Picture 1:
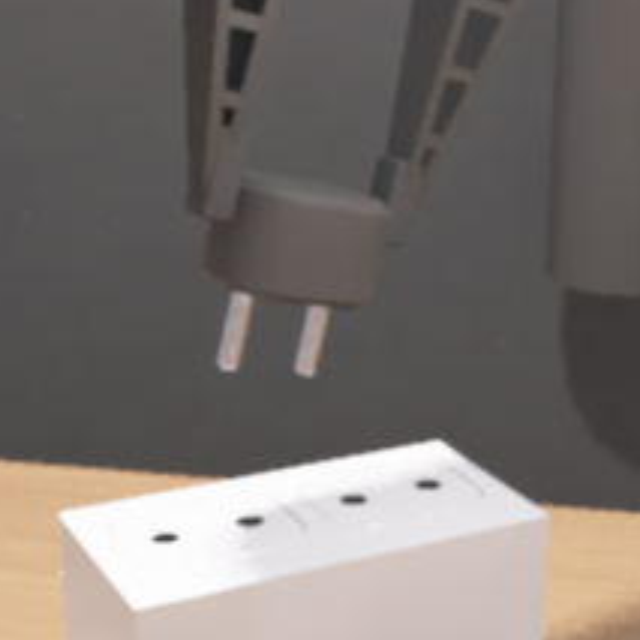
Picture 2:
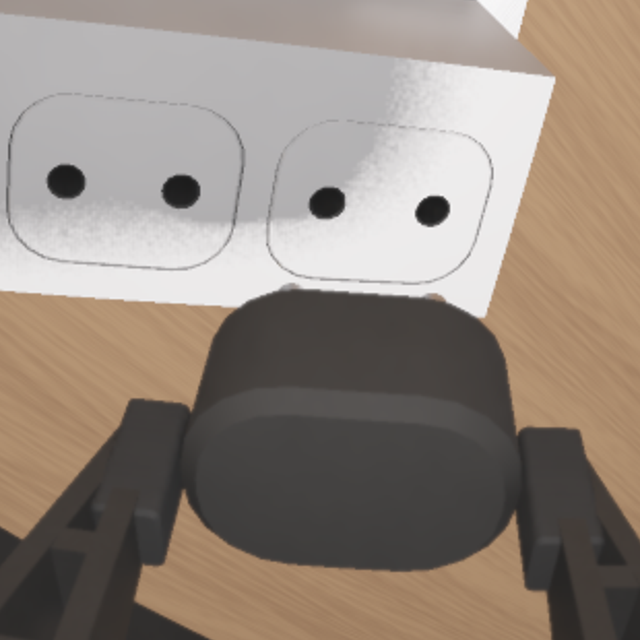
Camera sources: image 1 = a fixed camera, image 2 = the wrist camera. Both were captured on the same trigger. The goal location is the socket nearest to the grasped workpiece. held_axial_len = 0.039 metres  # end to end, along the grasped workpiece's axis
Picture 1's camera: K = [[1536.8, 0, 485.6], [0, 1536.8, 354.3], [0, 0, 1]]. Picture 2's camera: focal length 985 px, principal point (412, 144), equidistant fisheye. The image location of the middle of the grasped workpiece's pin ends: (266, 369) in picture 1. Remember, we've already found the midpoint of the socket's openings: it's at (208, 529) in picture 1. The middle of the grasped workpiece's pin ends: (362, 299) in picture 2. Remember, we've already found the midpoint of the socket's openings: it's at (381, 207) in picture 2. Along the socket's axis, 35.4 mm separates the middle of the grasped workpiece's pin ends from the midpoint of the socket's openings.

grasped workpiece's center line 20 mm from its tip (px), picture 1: (287, 276)
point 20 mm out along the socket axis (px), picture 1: (205, 441)
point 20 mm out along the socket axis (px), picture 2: (410, 270)
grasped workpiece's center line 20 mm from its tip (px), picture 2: (356, 388)
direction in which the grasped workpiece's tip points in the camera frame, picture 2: [-0.01, -0.40, 0.92]
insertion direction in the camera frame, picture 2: [-0.25, -0.43, 0.87]
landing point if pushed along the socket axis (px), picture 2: (318, 179)
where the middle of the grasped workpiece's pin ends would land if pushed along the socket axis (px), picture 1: (268, 526)
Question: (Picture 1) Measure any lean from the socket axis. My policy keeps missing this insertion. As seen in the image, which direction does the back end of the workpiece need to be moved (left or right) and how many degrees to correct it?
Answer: Left, 13.4 degrees
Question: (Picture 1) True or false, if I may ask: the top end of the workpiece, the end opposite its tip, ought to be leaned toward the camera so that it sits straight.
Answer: True
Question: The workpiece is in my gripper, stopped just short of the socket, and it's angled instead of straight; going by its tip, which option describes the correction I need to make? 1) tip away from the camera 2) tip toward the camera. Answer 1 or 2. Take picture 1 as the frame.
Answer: 1
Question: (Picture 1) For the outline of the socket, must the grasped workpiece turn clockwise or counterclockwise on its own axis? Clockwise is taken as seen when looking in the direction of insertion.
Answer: clockwise
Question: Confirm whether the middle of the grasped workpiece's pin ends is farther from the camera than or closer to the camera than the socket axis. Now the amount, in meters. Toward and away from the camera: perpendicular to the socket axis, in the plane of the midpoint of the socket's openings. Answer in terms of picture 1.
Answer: 0.000 m
